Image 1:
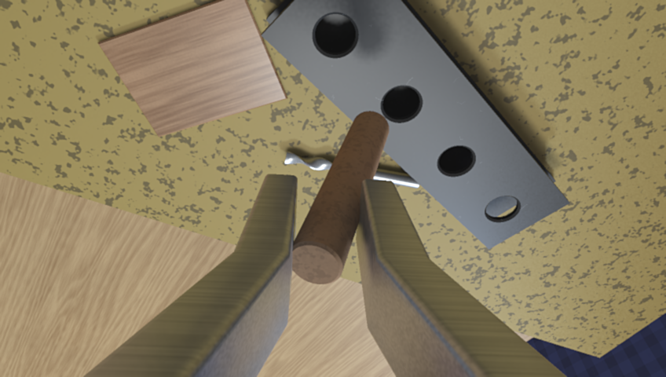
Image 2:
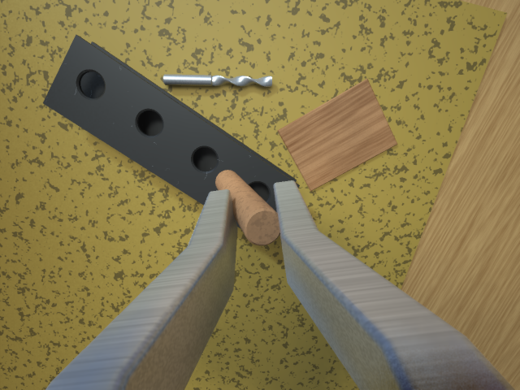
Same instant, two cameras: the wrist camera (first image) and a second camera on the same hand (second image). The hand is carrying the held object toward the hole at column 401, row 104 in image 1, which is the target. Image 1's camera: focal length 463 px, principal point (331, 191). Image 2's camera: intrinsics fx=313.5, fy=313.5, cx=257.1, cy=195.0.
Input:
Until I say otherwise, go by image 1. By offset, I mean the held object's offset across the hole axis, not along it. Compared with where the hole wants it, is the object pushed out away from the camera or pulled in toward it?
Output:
Pulled in
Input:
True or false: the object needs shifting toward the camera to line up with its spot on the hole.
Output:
False
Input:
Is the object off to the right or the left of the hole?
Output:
It's off to the left.
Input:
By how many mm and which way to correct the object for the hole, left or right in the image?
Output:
11.1 mm right
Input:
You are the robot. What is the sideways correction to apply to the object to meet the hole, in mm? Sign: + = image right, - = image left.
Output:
+11.1 mm
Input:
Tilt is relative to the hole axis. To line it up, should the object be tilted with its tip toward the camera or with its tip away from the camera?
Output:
Tilt it 7.6° with its tip toward the camera.
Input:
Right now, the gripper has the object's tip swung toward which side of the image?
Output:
Right
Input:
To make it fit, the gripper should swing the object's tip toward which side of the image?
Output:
Left
